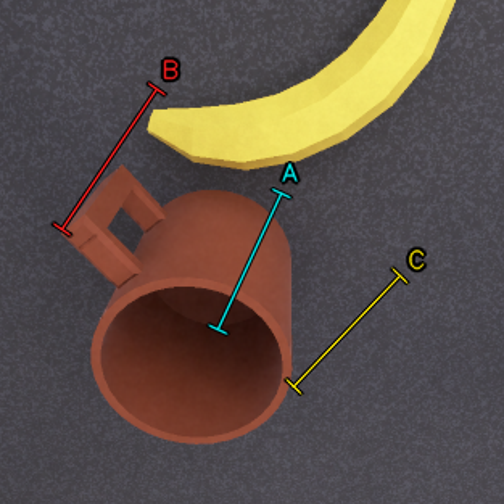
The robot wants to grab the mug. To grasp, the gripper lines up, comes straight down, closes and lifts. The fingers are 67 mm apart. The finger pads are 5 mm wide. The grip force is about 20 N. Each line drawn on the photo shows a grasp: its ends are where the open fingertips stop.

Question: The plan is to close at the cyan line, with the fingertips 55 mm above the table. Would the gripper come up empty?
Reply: No.
